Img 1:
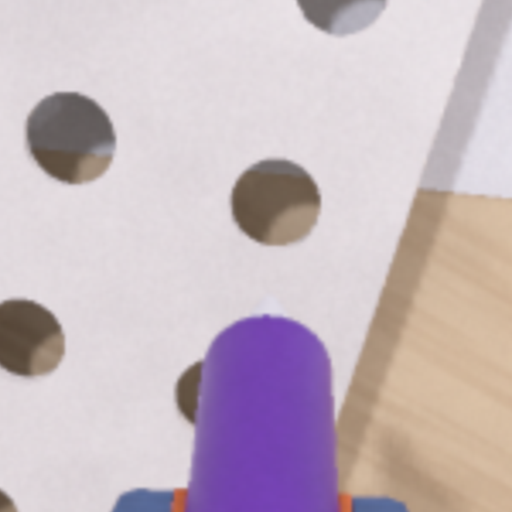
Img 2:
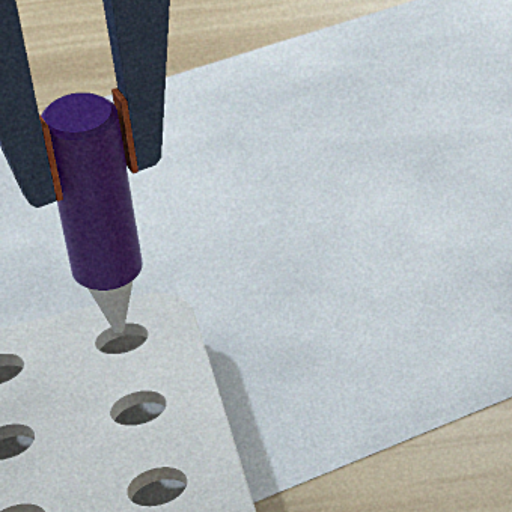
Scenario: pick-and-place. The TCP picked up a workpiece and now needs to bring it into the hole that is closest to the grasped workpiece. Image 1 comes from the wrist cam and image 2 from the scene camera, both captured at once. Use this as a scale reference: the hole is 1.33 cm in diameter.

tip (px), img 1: (269, 303)
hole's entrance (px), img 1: (275, 205)
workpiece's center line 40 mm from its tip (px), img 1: (263, 490)
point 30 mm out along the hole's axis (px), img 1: (273, 246)
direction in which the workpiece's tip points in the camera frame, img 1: [0.02, -0.58, 0.81]
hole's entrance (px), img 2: (157, 486)
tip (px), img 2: (118, 329)
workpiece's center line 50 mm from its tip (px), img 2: (82, 134)
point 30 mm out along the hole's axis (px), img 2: (127, 377)
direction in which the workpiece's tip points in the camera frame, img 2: [-0.02, 0.71, 0.70]
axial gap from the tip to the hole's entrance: 44.3 mm
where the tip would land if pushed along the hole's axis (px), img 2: (163, 495)
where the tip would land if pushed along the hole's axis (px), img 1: (273, 231)
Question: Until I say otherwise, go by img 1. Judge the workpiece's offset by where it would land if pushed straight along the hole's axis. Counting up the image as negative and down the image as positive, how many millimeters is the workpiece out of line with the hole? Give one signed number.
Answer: +3.7 mm
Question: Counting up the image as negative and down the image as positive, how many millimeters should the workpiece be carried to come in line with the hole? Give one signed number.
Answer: -3.7 mm
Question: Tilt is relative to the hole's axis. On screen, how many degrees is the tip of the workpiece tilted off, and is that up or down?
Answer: 12°, up
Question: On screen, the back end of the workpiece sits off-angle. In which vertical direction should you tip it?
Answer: Up
